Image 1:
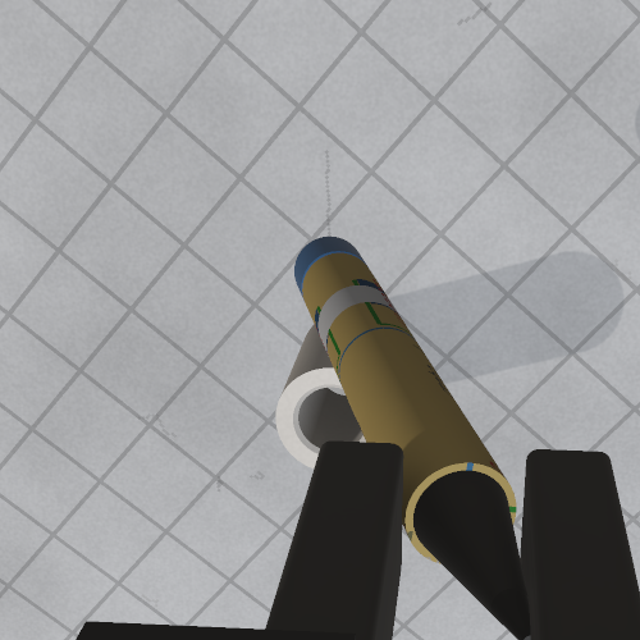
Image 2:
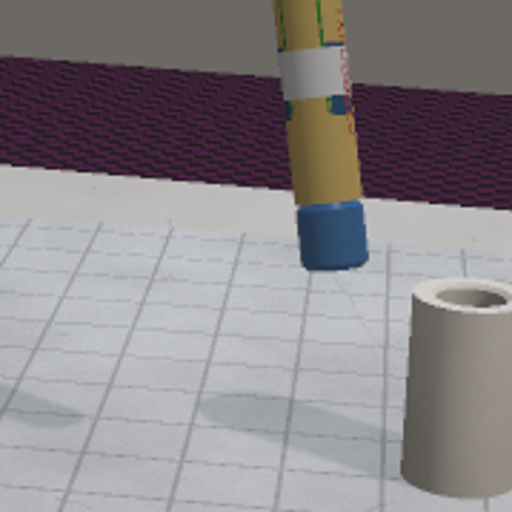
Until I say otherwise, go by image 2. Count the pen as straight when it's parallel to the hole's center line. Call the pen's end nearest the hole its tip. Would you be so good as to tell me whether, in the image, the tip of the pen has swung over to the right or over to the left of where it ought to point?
It has swung 10° over to the right.
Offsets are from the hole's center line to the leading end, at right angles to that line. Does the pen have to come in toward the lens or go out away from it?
out
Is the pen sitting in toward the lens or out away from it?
in
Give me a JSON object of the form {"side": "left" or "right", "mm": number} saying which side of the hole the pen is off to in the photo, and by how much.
{"side": "left", "mm": 21.7}
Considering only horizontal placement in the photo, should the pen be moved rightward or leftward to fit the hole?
It should be moved rightward.
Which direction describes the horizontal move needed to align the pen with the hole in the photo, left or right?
Right
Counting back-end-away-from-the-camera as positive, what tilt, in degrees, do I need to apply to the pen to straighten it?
-11 degrees
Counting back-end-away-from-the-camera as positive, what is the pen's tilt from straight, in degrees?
11 degrees
